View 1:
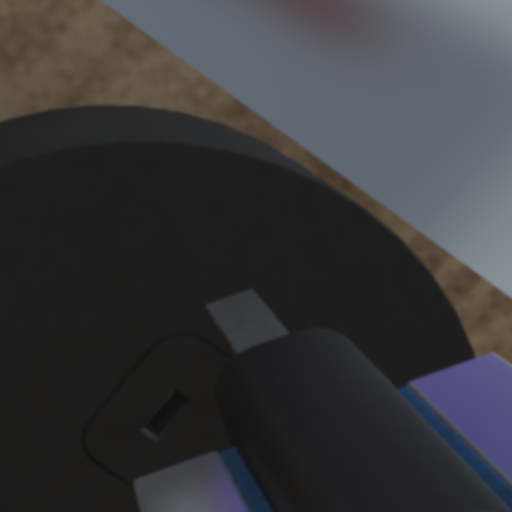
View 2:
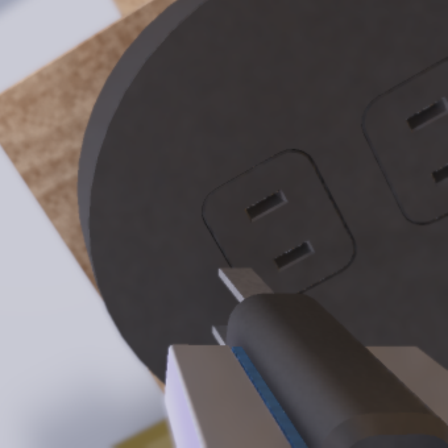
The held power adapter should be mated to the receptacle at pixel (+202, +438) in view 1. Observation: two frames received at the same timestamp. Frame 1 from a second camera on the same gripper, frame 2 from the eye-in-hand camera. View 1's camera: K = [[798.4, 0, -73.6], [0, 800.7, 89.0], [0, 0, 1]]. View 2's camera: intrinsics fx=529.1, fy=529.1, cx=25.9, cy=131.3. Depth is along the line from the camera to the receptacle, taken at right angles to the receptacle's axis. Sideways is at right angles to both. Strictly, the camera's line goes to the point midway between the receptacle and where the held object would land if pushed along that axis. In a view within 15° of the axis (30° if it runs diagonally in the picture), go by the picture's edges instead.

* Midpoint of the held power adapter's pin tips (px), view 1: (244, 340)
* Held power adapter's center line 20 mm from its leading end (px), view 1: (314, 440)
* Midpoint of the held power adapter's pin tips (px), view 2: (230, 299)
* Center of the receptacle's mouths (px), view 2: (280, 231)
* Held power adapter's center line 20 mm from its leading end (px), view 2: (280, 364)
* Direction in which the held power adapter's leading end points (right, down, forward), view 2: [-0.03, -0.22, 0.98]
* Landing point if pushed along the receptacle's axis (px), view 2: (226, 293)
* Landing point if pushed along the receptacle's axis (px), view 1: (237, 331)
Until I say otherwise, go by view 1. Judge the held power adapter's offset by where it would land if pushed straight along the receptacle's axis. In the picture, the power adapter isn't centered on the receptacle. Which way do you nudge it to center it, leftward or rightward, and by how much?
Leftward, 11.6 mm
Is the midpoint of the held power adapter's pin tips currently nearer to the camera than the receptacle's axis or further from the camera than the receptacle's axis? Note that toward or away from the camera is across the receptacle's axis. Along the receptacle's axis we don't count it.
Nearer
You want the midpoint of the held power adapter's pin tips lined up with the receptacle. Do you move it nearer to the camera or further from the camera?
Further
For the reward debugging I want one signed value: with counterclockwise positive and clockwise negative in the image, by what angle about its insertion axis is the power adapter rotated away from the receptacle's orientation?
-33°
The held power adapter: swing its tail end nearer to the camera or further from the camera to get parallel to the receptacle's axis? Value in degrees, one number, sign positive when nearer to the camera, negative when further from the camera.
0
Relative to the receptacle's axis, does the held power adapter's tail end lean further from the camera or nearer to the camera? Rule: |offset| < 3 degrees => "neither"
neither
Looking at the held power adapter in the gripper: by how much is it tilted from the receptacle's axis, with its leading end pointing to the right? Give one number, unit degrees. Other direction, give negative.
+1
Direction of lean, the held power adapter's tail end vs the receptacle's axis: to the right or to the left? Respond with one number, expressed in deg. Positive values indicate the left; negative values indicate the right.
+1
